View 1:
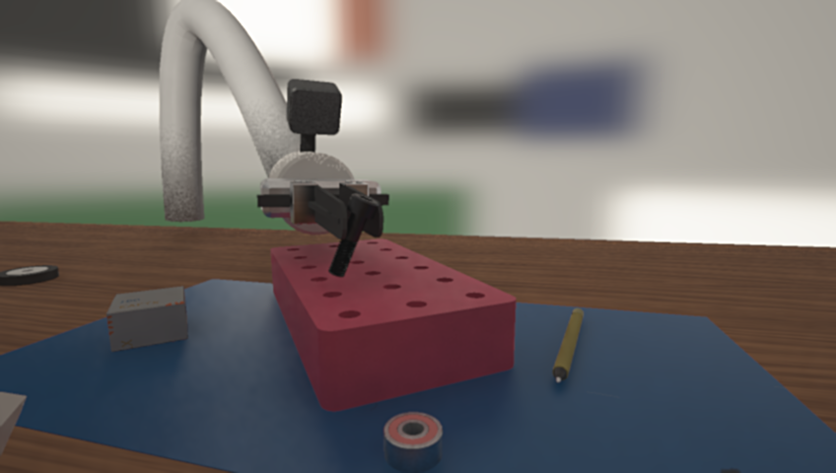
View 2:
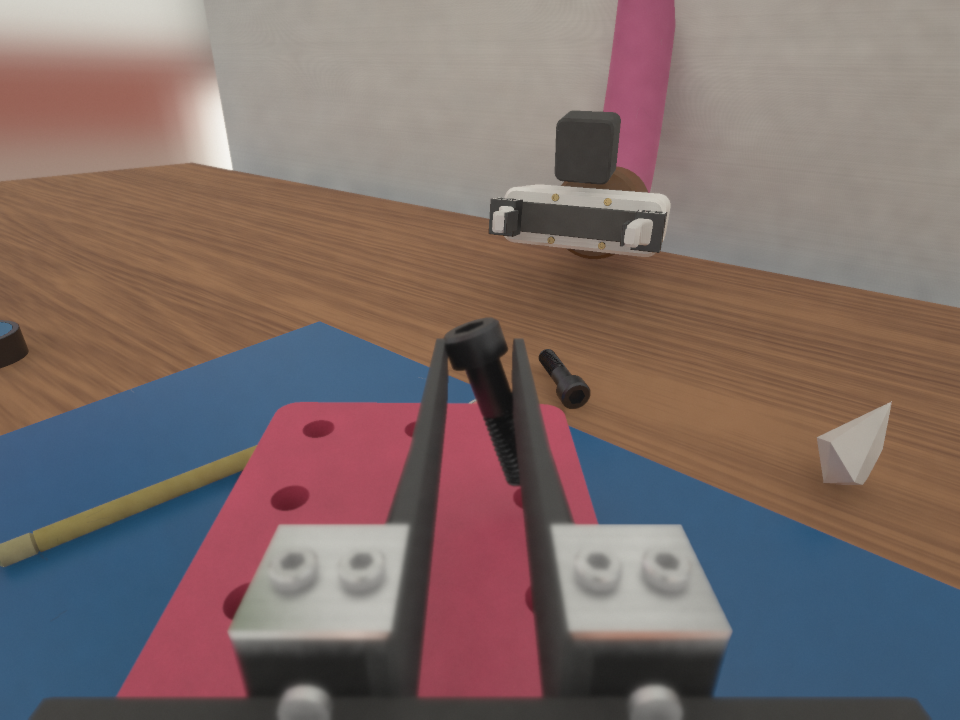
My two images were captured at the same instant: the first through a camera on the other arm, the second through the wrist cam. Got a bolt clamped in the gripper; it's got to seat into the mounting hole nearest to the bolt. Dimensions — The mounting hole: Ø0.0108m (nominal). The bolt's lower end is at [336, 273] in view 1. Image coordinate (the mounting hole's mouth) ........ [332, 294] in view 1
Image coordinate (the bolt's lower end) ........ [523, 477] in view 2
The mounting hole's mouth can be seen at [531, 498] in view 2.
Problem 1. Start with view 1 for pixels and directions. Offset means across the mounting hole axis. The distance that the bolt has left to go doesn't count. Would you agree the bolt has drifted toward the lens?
No
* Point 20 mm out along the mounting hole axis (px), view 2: [536, 442]
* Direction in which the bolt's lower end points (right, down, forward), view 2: [0.33, 0.90, 0.27]
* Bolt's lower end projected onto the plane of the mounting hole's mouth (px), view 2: [520, 506]
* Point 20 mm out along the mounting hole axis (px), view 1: [330, 258]
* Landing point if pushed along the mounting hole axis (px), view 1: [336, 292]
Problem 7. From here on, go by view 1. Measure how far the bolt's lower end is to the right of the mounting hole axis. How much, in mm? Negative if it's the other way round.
2.5
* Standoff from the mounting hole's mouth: 10.6 mm
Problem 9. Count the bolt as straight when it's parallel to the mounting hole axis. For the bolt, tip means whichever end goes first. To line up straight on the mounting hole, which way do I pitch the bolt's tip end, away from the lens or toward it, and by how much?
Toward the lens, 6.2°
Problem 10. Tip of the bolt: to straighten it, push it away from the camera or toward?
Toward
